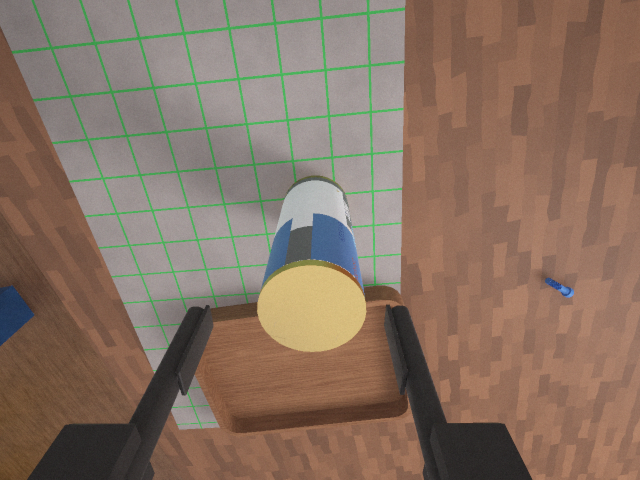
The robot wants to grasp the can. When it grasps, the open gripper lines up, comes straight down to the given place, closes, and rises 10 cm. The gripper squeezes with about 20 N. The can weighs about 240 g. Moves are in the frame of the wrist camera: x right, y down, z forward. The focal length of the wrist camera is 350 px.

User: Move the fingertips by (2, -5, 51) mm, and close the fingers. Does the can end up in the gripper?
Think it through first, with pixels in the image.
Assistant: Open fingertips: (244, 286) and (370, 286)
Their height above the table: 112 mm
Way in: clear.
The fingers overlap it by 22 mm from their tips.
Width at the pads: 52 mm
Once gripped, the pads press on it head-on.
Weight: about 240 g
Center of mass: (314, 245), 1 mm horizontally from the middle of where it's gripped
The pads can hold that.
Answer: Yes.
